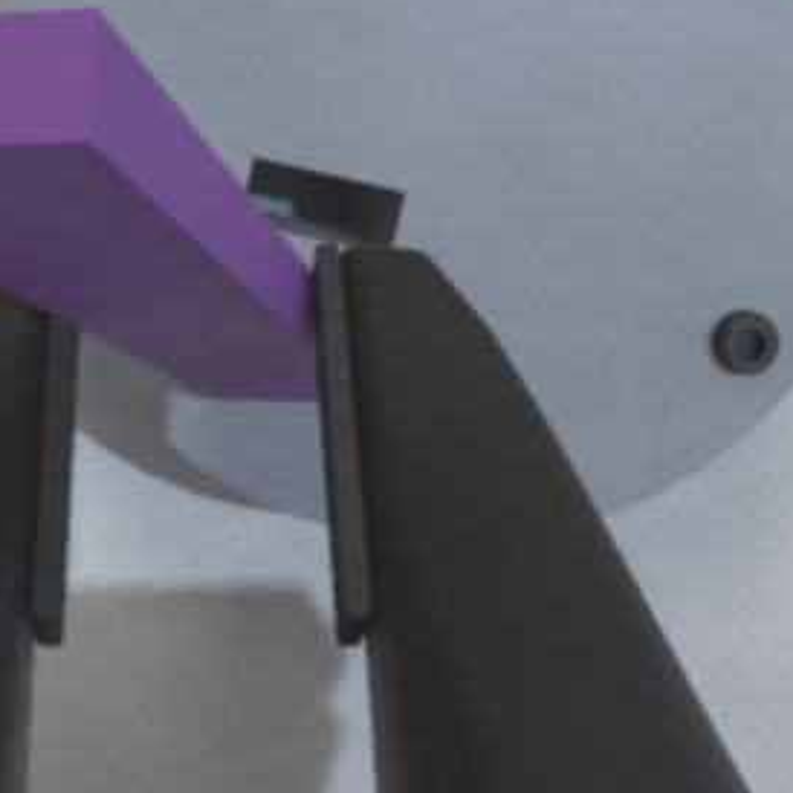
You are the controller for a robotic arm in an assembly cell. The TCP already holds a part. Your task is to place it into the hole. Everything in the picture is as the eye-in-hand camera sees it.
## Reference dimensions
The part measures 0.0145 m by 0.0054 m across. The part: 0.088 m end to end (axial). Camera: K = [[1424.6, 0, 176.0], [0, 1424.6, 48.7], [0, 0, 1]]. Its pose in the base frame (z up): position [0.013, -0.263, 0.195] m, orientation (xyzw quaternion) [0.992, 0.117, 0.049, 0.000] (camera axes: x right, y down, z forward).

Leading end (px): (294, 372)

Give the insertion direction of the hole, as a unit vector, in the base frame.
[0.00, 0.00, -1.00]
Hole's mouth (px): (322, 206)
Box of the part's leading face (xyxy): [219, 344, 371, 402]
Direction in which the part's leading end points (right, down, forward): [0.24, 0.34, 0.91]

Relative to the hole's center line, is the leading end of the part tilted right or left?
Right

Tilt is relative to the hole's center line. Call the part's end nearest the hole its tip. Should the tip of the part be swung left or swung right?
It should be swung left.
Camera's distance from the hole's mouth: 14.2 cm
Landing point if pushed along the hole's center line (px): (286, 361)

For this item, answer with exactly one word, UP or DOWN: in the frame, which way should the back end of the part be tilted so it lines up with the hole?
DOWN

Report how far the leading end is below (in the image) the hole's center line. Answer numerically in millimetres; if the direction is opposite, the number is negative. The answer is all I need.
15.3

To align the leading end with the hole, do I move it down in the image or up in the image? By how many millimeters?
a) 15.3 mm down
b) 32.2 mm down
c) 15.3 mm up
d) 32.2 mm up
c
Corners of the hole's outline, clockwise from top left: (253, 156), (406, 191), (390, 256), (238, 221)

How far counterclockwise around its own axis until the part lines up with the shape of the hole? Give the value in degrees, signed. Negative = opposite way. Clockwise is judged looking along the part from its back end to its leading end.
-13

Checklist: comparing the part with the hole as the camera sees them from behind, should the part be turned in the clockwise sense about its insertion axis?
Yes

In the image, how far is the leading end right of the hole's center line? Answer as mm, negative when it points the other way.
-3.6

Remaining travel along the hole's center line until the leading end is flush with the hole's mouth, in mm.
Can't tell exactly from nearly end-on: about 0 to 8 mm. A side view would help.
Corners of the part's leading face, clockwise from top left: (220, 344), (370, 344), (371, 402), (219, 400)

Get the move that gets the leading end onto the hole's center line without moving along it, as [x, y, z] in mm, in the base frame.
[0.0, 15.7, 0.0]
